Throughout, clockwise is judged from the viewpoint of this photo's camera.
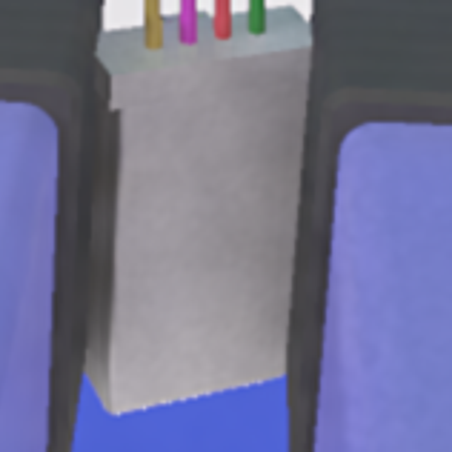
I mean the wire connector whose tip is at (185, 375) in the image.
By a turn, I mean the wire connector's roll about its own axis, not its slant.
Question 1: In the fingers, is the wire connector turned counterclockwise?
Yes
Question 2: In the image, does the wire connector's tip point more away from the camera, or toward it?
Away
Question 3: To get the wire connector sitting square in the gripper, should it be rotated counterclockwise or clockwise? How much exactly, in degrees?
23.8° clockwise
